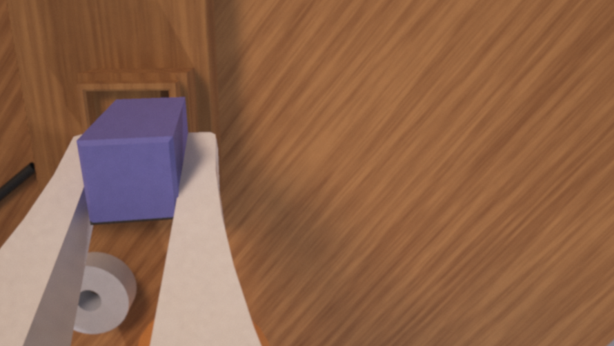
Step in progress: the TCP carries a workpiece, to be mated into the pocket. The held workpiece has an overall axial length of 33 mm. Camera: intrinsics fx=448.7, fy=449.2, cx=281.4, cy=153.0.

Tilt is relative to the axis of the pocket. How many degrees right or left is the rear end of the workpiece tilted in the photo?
6.6° right.
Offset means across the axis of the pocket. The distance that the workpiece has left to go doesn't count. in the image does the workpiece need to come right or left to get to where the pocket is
left
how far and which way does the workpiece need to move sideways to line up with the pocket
10.3 mm left
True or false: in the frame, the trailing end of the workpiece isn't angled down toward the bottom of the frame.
False
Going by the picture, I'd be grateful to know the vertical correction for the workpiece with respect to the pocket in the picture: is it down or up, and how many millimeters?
Down, 3.9 mm
